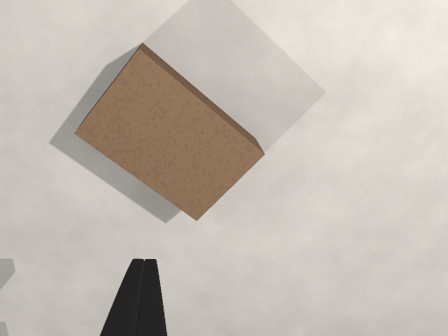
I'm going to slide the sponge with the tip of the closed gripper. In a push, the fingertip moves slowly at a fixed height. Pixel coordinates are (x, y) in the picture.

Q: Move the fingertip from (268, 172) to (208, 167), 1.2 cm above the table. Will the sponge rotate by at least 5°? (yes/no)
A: yes
